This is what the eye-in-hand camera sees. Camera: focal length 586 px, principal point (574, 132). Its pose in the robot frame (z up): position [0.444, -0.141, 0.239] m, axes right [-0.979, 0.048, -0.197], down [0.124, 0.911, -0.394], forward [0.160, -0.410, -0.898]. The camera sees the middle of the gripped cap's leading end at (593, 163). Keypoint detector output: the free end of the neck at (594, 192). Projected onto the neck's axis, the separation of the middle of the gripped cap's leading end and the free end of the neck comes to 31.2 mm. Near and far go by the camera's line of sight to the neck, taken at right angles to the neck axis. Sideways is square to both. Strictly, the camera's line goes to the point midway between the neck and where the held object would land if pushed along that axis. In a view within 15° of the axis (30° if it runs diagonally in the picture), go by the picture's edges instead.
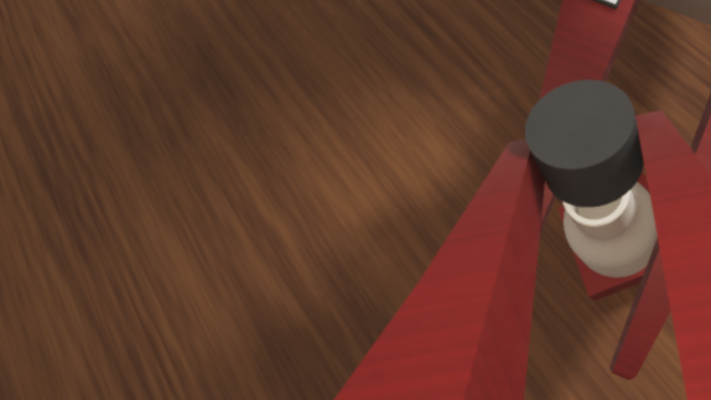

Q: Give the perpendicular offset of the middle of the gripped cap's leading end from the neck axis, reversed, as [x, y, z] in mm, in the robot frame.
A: [4.7, -2.6, 0.0]
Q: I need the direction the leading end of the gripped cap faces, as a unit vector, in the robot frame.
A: [-0.01, 0.23, -0.97]
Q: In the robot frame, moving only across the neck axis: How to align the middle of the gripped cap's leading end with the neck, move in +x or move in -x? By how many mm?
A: +x, 5 mm
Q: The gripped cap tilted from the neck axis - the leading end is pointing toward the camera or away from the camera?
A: Toward
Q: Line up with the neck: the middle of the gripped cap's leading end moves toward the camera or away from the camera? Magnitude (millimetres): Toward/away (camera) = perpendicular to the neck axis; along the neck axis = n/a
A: Away, 4 mm
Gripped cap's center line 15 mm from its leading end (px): (581, 129)
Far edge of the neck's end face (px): (580, 164)
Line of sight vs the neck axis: 20.1°
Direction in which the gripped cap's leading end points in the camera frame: [0.22, 0.59, 0.77]
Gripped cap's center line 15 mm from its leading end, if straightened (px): (582, 141)
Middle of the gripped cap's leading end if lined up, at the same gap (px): (575, 156)
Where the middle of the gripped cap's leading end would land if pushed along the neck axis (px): (610, 198)
